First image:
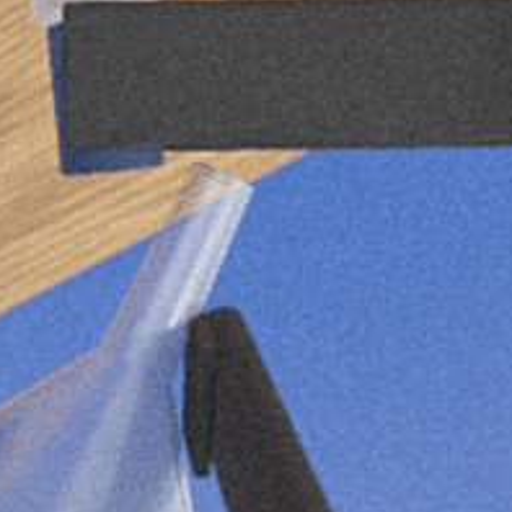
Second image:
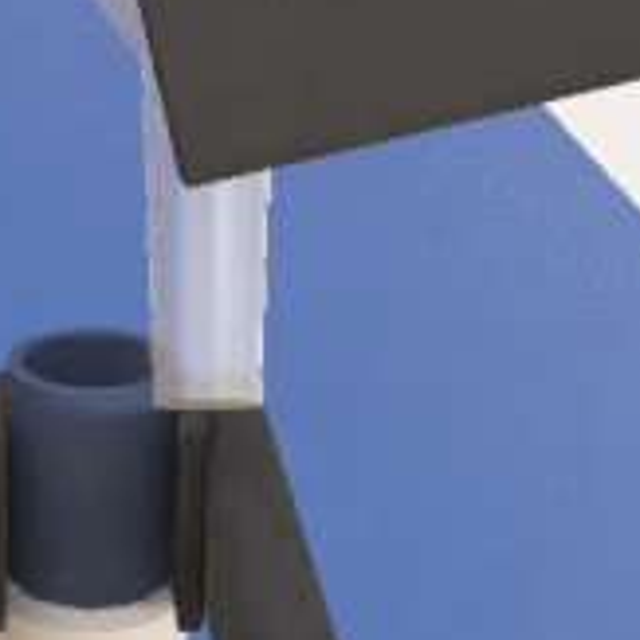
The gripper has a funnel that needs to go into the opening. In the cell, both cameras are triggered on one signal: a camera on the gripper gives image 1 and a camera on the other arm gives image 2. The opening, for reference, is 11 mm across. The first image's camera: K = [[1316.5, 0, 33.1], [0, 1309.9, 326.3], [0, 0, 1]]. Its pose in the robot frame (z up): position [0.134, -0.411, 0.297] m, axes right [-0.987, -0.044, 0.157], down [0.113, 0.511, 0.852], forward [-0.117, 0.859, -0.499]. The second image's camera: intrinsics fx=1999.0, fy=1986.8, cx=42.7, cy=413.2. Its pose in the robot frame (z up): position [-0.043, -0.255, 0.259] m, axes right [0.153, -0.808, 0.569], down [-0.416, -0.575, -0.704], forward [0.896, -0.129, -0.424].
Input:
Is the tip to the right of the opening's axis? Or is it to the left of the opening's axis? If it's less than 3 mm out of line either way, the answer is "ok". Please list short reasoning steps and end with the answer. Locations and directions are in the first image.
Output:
Tip at (223, 174), opening at (112, 170)
Gap along the axis ≈ 2.1 mm
Pushed straight in, it lands at (222, 157)
Its miss has a component of 110.3 px to the right
Scale that way ≈ 8.01 px/mm
Offset = 110.3 / 8.01 = 13.8 mm
Answer: Right

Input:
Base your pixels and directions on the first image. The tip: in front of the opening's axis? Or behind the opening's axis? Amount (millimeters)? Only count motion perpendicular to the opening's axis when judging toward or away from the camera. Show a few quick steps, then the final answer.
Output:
The first image: tip at (223, 174), opening at (112, 170)
The second image: tip at (206, 405), opening at (91, 359)
Let g be the gap along the axis, d the offset away from the first image's camera, and s the offset to the right in the first image
s ≈ 13.8 mm
In the first image it looks 1.9 mm out along the axis: 1.0 g + 0.02 d = 1.9
In the second image it looks 8.4 mm across the axis (right is positive): -0.99 d + 0.1 s = 8.4
Solving: g = 2.0 mm, d = -7.1 mm
Answer: 7.1 mm in front

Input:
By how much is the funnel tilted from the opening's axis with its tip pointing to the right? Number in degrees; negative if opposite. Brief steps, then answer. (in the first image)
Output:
Tip at (223, 174)
30 mm back along its center line: (120, 394)
If it were straight, that would be at (245, 414)
The difference has a component of 122.6 px to the left
At about 8.08 px/mm, that's 122.6 / 8.08 = 15.2 mm
Its back end leans asin(15.2 / 30) = 30° that way, so its tip points to the right
Answer: 30

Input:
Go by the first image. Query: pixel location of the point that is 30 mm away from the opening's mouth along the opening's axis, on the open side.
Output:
(135, 399)

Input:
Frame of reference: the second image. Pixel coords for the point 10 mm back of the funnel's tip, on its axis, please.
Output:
(207, 270)

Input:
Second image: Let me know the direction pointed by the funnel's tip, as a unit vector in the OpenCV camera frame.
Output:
[-0.01, 1.00, -0.10]

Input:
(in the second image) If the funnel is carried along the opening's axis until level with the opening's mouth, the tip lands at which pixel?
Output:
(206, 431)
